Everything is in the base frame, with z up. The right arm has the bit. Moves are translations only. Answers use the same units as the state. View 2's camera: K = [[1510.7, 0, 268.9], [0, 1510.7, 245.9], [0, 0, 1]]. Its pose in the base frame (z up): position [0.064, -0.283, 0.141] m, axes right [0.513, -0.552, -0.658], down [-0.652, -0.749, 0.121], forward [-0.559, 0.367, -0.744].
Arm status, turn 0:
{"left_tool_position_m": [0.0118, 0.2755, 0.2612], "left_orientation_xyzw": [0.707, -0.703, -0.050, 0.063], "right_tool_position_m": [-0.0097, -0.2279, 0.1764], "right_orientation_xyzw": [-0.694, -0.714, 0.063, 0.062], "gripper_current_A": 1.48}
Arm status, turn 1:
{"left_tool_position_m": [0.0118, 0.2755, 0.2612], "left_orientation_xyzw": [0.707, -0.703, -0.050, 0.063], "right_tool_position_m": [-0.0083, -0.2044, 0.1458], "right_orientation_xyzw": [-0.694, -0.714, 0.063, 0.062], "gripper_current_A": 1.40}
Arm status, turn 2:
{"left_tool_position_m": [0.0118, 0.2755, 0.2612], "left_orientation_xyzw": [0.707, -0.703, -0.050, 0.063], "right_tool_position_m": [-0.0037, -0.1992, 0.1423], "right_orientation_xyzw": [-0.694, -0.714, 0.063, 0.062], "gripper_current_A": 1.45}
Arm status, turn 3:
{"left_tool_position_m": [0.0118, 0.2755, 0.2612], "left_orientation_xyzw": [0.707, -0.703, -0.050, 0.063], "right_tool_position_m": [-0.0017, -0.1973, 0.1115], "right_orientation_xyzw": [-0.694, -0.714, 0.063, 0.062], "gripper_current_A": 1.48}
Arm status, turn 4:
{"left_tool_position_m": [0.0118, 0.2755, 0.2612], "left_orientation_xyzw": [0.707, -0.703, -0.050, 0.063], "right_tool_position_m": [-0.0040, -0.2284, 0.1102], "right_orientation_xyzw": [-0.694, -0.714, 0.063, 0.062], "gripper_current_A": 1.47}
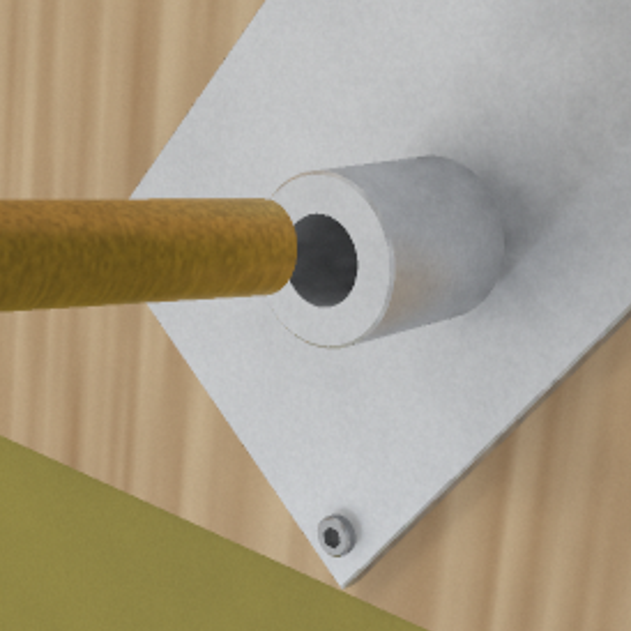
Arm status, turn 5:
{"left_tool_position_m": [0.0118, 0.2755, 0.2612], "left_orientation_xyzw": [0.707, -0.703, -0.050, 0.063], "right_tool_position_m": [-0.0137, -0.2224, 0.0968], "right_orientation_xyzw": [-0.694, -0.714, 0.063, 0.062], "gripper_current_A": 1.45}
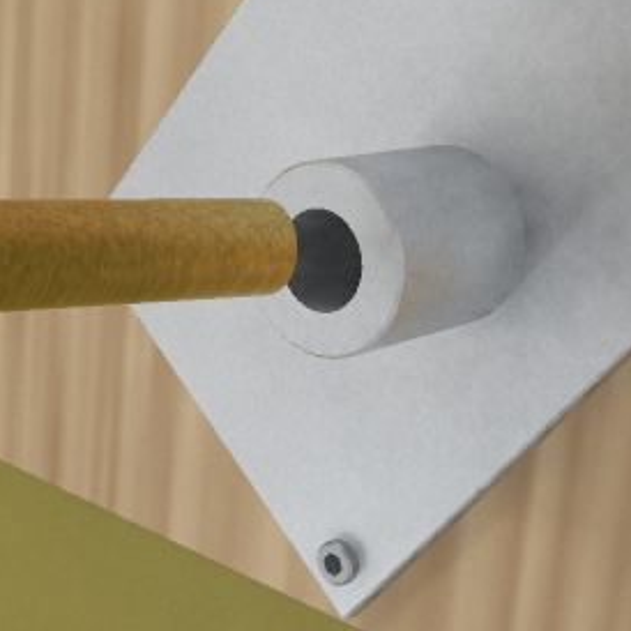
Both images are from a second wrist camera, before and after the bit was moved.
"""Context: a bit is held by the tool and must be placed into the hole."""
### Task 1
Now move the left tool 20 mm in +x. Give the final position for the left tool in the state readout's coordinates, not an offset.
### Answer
[0.0318, 0.2755, 0.2612]
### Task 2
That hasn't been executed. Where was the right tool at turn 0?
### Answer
[-0.0097, -0.2279, 0.1764]
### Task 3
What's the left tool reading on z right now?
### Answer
0.2612 m
